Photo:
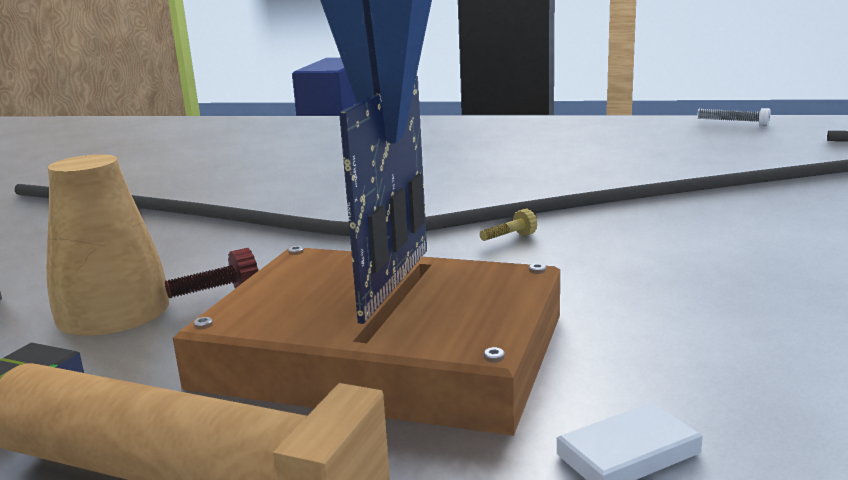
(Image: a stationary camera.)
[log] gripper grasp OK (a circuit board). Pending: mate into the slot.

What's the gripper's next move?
It's lined up and straight, so push it straight in.
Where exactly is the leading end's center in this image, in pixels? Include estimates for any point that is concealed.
(395, 284)
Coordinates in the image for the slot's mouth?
(396, 299)
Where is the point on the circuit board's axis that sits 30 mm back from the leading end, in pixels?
(388, 172)
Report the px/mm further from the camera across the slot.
1.6
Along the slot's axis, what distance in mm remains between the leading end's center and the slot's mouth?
4 mm
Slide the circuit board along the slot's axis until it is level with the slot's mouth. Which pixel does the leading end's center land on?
(396, 299)
